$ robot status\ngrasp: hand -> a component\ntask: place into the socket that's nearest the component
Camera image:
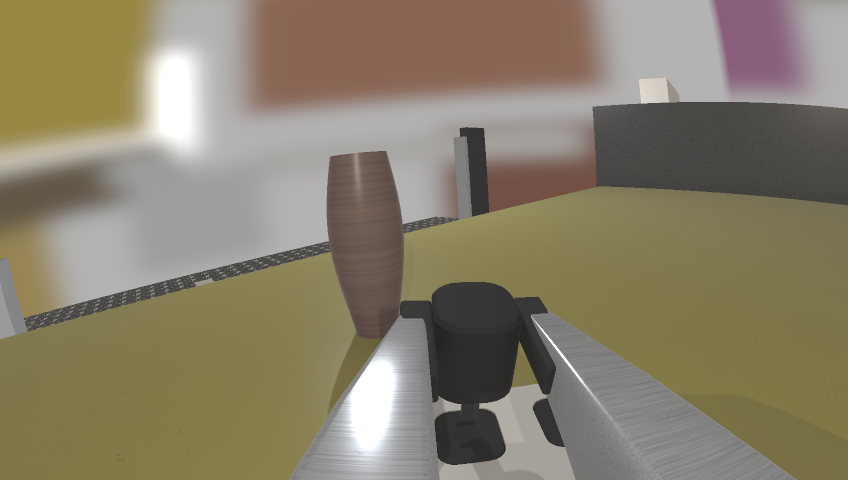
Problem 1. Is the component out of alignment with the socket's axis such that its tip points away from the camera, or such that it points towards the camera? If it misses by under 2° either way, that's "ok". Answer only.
away

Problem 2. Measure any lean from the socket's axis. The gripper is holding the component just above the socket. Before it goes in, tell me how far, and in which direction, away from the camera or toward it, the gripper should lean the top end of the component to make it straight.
7 degrees, away from the camera

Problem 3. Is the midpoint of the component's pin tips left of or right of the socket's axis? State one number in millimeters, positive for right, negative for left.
-0.4

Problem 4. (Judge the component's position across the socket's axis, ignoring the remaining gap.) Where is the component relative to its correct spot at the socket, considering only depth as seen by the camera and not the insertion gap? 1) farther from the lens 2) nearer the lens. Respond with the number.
1
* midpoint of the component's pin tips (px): (466, 408)
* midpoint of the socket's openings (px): (468, 434)
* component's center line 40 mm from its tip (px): (474, 321)
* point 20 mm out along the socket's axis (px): (467, 393)
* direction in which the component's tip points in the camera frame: [0.00, 0.94, 0.33]
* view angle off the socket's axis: 47°
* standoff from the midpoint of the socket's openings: 9.5 mm
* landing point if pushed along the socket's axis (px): (467, 426)
